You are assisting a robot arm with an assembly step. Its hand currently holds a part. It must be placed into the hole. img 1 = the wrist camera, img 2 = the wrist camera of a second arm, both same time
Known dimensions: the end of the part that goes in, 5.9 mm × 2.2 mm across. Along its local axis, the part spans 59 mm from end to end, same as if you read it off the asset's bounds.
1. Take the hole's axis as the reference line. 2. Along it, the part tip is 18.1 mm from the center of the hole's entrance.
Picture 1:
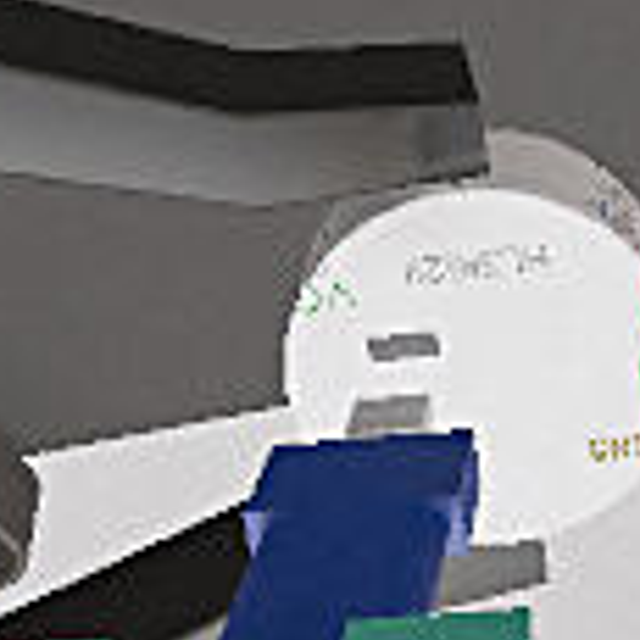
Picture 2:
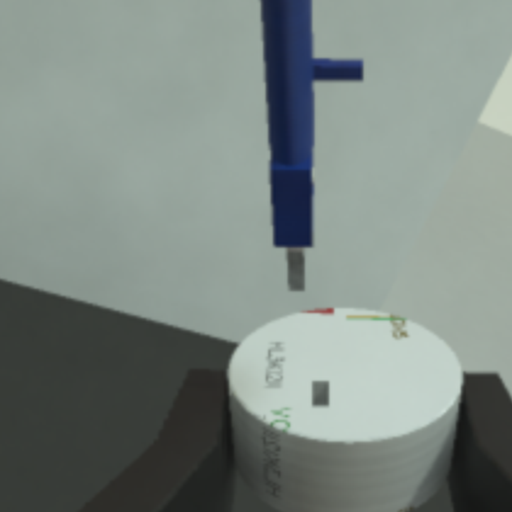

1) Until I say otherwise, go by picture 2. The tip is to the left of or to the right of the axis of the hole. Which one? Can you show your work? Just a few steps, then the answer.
Tip at (297, 278), hole at (320, 393)
Gap along the axis ≈ 18.1 mm
Pushed straight in, it lands at (298, 388)
Its miss has a component of 22.0 px to the left
Scale that way ≈ 6.92 px/mm
Offset = 22.0 / 6.92 = 3.2 mm
Answer: Left
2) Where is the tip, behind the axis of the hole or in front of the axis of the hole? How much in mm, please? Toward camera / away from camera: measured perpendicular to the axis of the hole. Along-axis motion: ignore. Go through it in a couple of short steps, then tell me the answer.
Picture 2: tip at (297, 278), hole at (320, 393)
Picture 1: tip at (395, 407), hole at (403, 346)
Let g be the gap along the axis, d the offset away from picture 2's camera, and s the offset to the right in picture 2
s ≈ -3.2 mm
In picture 2 it looks 15.1 mm out along the axis: 0.81 g + 0.59 d + 0.01 s = 15.1
In picture 1 it looks 0.0 mm across the axis (right is positive): 0.96 d + 0.29 s = 0.0
Solving: g = 18.0 mm, d = 1.0 mm
Answer: Behind, 1.0 mm
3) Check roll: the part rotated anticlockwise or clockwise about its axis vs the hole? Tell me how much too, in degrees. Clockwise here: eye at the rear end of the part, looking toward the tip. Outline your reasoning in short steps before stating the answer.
Across its tip, its midline runs from (289, 278) to (305, 278)
Matched to the hole, that would run from (289, 278) to (305, 278)
So it's rolled about 0°
Answer: 0°
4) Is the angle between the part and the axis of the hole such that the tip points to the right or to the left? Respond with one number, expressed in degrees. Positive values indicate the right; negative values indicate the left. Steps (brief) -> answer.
Tip at (297, 278)
30 mm back along its center line: (288, 43)
If it were straight, that would be at (294, 37)
The difference has a component of 5.9 px to the left
At about 9.22 px/mm, that's 5.9 / 9.22 = 0.6 mm
Its rear end leans asin(0.6 / 30) = 1° that way, so its tip points to the right
Answer: 1
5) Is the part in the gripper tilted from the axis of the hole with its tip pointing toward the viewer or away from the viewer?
Away
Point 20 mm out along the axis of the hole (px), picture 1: (388, 456)
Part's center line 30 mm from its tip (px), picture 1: (327, 622)
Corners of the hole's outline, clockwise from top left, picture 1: (365, 338), (436, 329), (440, 355), (370, 363)
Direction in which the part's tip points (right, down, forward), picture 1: [0.02, -0.40, 0.92]
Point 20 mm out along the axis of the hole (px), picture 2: (321, 269)
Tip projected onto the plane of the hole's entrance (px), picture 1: (408, 312)
